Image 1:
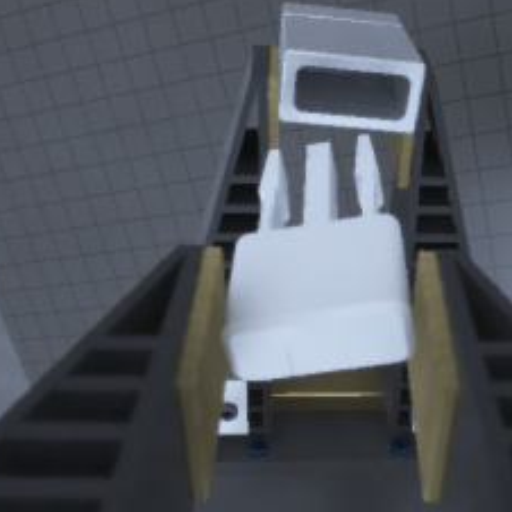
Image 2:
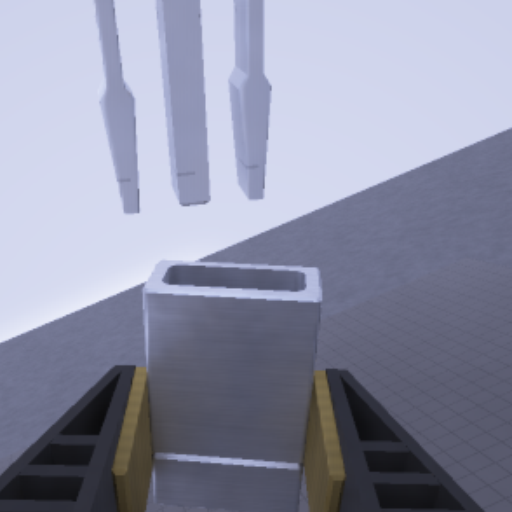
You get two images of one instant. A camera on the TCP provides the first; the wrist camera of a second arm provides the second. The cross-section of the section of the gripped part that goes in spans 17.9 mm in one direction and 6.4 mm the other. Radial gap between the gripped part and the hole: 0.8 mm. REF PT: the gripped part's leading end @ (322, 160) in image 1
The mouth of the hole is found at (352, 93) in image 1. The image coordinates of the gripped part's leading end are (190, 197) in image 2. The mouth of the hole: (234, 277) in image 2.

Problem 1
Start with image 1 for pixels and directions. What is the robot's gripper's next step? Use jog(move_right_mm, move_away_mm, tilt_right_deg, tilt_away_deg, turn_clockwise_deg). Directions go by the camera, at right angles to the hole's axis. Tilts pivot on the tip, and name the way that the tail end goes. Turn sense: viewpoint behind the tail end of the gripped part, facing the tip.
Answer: jog(6.9, -5.6, 4, -5, 17)
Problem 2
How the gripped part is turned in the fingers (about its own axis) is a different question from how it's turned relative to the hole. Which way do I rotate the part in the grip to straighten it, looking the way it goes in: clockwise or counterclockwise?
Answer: clockwise
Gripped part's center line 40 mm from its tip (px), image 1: (319, 317)
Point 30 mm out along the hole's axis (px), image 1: (370, 161)
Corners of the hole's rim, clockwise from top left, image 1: (296, 64), (412, 76), (404, 121), (292, 111)
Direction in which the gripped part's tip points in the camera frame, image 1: [0.00, -0.61, 0.79]
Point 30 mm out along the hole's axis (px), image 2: (242, 16)
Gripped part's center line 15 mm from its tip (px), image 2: (180, 49)
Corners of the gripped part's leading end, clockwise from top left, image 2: (120, 195), (251, 181), (264, 199), (124, 214)
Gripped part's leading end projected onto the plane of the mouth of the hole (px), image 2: (191, 296)
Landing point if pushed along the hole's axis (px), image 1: (318, 133)
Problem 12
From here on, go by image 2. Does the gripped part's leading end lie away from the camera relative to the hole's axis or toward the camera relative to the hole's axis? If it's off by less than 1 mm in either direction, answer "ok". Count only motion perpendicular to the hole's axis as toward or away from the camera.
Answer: Toward
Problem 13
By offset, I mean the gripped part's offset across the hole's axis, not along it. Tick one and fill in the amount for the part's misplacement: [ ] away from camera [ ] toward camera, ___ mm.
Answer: Toward camera, 6.8 mm
